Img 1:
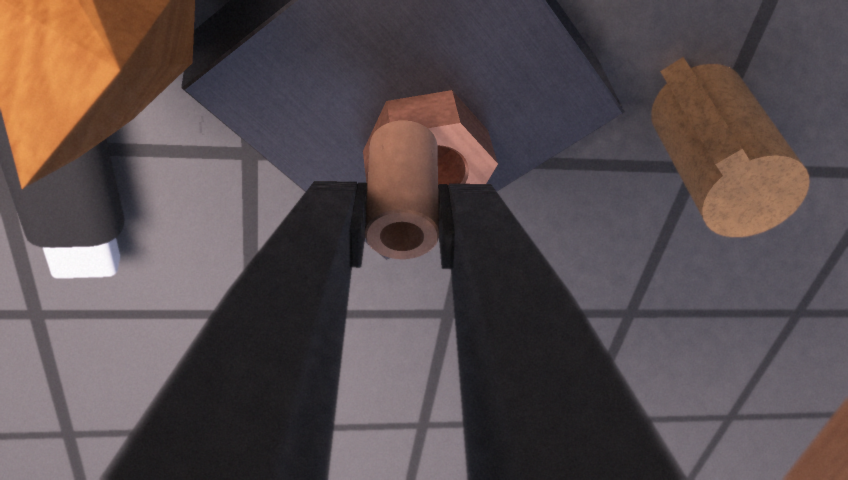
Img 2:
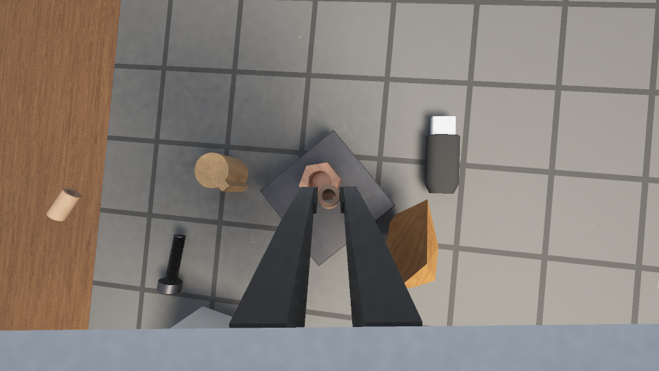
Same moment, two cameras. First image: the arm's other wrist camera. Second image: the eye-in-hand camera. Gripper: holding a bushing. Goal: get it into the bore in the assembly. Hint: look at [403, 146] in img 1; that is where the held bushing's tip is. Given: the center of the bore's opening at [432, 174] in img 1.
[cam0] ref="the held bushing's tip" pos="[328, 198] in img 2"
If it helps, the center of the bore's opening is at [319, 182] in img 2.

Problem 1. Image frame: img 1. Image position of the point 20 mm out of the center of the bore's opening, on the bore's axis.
[447, 251]
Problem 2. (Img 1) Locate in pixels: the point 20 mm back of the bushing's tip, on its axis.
[402, 233]
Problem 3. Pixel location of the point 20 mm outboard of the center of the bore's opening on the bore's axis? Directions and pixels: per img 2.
[313, 180]
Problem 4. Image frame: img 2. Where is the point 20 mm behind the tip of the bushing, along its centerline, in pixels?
[328, 195]
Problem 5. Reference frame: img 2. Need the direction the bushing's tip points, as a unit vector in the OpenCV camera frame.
[0.01, 0.11, 0.99]
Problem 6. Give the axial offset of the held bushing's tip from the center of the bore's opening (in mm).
3 mm
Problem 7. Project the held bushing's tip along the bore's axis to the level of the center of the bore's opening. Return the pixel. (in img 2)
[329, 198]
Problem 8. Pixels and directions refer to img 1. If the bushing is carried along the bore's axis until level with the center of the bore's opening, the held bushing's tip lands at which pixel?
[401, 134]
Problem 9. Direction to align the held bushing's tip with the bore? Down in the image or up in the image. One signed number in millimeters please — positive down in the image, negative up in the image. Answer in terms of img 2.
-9
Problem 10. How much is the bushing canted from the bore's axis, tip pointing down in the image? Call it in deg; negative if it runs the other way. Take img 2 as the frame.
+5.0
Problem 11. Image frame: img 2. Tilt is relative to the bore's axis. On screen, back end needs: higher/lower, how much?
Lower, 5.0°
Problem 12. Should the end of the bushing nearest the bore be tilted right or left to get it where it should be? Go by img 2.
right
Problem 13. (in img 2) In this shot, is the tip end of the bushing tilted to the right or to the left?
It's tilted to the left.
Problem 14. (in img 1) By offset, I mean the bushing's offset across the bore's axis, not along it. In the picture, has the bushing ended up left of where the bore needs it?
Yes
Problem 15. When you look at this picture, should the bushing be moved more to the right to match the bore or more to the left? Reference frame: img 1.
right
